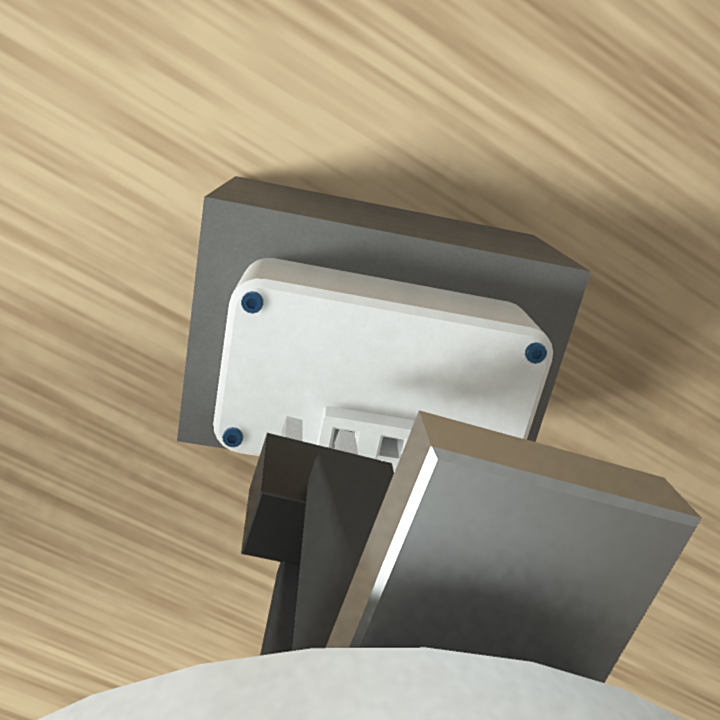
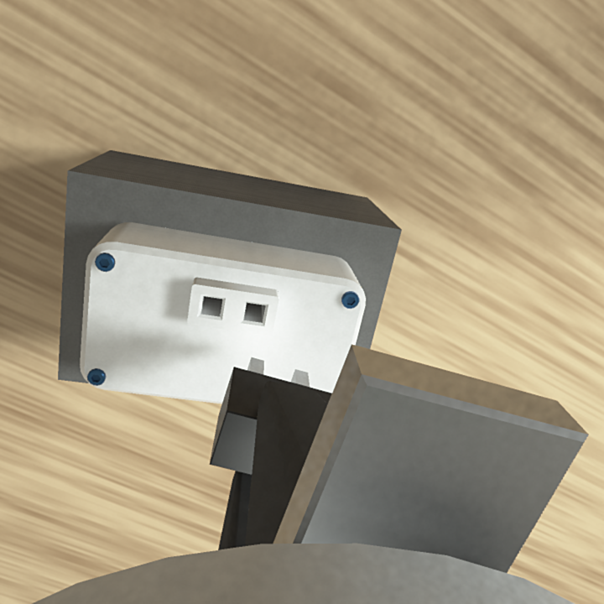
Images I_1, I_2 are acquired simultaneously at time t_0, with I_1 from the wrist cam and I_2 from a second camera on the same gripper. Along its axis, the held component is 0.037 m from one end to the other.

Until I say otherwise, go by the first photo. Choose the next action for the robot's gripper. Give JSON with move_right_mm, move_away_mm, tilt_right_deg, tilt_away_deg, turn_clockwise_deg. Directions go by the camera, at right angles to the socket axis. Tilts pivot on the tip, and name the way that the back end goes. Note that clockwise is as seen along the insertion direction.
{"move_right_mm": 11.3, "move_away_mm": 11.6, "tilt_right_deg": -3, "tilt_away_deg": -2, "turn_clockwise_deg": -7}
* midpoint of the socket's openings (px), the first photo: x=367, y=445
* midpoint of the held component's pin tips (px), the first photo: x=318, y=431
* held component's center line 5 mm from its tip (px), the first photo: x=319, y=443
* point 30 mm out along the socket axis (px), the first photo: x=374, y=515
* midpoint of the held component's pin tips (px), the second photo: x=277, y=370
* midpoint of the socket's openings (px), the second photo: x=233, y=310
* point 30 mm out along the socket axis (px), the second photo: x=230, y=360
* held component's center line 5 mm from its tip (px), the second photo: x=277, y=379
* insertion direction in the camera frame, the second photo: [-0.09, -0.37, 0.93]
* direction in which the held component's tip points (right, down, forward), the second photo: [-0.04, -0.33, 0.94]
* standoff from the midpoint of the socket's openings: 14.6 mm
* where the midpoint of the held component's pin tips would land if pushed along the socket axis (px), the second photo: x=275, y=346
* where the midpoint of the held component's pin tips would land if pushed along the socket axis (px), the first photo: x=320, y=403
